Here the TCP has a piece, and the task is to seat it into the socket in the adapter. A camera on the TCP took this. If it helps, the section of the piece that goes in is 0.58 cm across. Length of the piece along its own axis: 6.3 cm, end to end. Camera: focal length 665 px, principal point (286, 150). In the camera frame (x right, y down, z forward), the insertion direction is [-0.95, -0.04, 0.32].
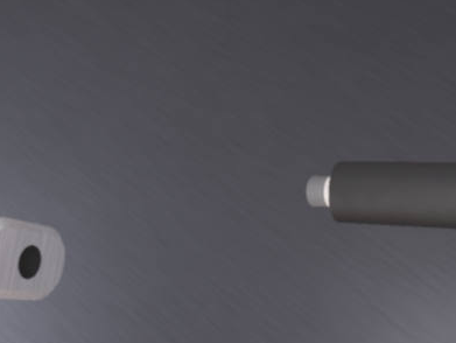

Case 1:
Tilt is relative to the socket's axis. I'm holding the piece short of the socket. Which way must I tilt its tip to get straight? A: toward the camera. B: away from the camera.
A
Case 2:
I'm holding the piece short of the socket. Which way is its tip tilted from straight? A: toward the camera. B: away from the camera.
B
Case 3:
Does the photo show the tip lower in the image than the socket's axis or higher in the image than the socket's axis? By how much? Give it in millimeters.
18 mm higher
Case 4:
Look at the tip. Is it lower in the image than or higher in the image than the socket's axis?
Higher
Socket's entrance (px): (30, 262)
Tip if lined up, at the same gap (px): (284, 290)
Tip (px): (312, 191)
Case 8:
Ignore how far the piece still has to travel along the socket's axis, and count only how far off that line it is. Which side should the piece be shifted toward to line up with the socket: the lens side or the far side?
the lens side
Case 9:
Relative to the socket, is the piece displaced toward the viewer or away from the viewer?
Away from the viewer
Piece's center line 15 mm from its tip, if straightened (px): (391, 195)
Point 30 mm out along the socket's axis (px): (168, 277)
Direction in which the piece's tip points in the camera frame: [-0.89, 0.00, 0.47]
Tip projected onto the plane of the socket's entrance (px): (79, 177)
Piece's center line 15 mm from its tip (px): (388, 193)
